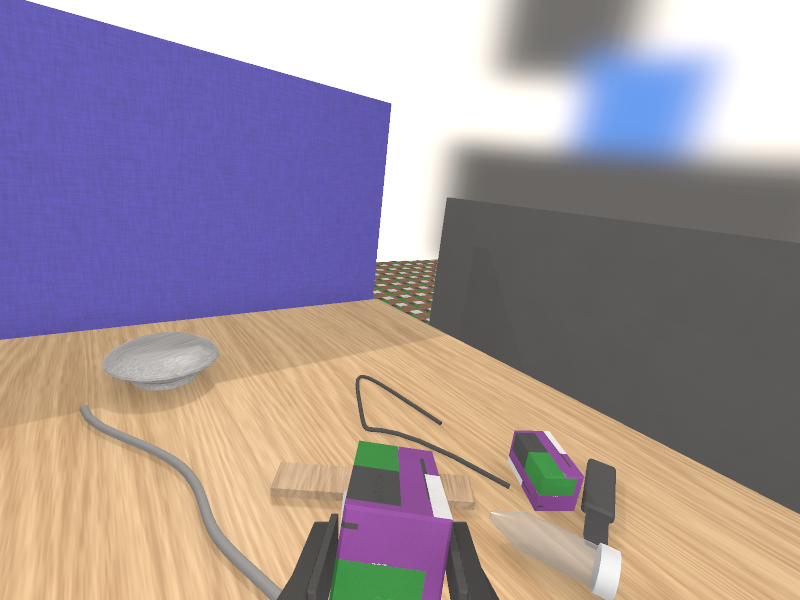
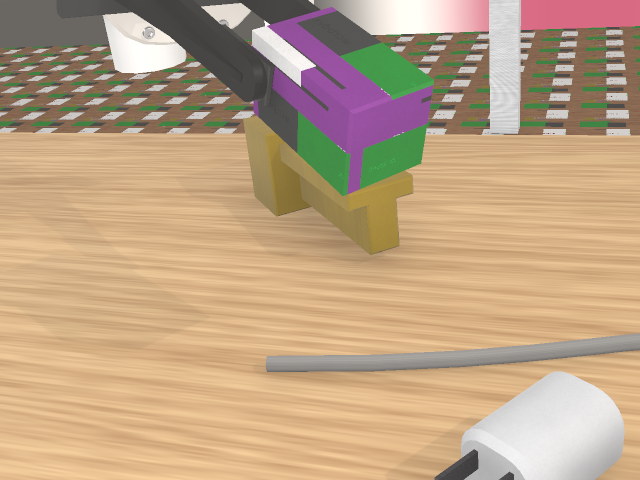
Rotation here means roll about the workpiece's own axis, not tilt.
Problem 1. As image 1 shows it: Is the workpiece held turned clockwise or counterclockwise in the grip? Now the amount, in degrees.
9° clockwise
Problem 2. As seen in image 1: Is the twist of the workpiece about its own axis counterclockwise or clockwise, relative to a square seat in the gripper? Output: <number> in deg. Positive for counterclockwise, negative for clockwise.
-9
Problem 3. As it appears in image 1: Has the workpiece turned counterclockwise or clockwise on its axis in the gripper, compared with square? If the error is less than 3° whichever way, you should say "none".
clockwise
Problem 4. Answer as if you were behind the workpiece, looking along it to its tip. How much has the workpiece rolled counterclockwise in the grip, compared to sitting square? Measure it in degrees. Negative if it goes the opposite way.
-9
